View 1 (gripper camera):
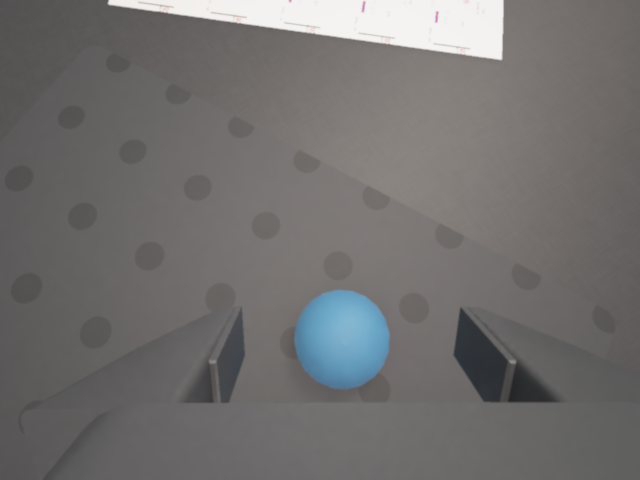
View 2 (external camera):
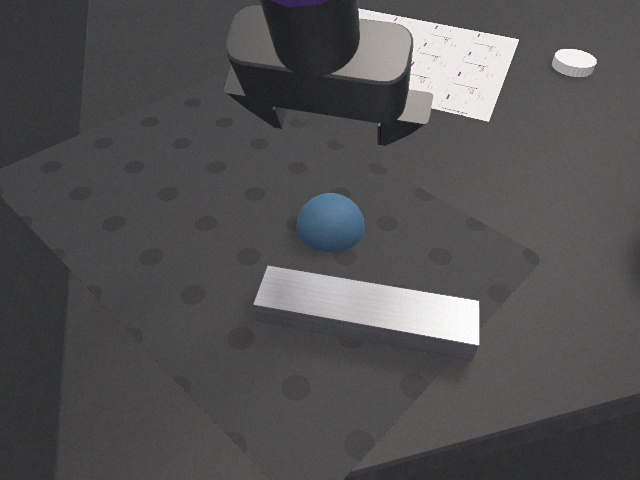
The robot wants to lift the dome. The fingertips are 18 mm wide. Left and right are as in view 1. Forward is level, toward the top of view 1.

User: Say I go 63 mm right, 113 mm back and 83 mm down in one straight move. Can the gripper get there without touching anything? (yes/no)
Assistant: no
